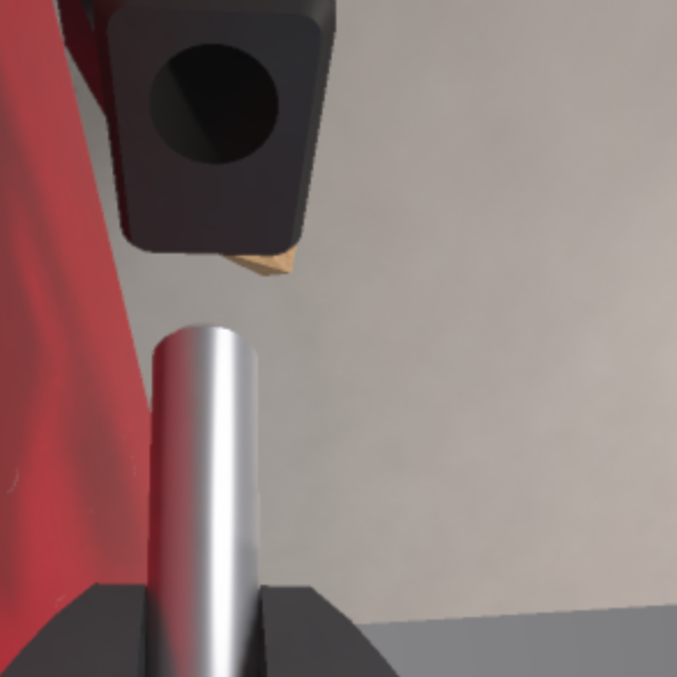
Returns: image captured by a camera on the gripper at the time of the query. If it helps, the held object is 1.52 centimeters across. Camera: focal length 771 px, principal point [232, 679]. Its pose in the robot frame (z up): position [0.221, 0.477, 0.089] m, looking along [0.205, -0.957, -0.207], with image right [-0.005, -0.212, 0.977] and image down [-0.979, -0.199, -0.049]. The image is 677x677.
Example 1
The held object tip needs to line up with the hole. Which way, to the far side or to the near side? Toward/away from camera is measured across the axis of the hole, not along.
near side
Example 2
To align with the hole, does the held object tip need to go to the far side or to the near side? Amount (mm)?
17.0 mm to the near side
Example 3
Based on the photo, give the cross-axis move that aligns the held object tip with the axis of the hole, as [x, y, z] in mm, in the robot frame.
[0.0, 16.2, 5.1]
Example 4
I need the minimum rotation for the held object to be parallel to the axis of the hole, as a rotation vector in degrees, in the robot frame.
[0, 0, 0]
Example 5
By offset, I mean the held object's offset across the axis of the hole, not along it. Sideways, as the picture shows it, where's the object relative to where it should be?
Too far left
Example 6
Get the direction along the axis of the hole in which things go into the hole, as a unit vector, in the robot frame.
[1.00, 0.00, 0.01]
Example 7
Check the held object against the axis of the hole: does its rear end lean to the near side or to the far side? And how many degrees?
0°
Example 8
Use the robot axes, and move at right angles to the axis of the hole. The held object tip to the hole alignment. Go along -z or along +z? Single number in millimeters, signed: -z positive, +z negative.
-5.1
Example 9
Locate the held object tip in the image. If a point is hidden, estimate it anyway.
[205, 348]
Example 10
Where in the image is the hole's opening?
[214, 108]
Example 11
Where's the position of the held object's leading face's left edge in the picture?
[166, 347]
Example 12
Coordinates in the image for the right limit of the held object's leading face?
[243, 349]
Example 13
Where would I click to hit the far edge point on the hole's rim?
[213, 164]
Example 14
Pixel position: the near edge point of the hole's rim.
[215, 43]
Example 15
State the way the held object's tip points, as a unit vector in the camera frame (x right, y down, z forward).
[0.00, -0.98, 0.20]
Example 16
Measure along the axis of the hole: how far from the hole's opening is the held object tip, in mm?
22.8 mm
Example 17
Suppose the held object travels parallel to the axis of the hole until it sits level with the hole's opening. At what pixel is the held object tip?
[206, 213]
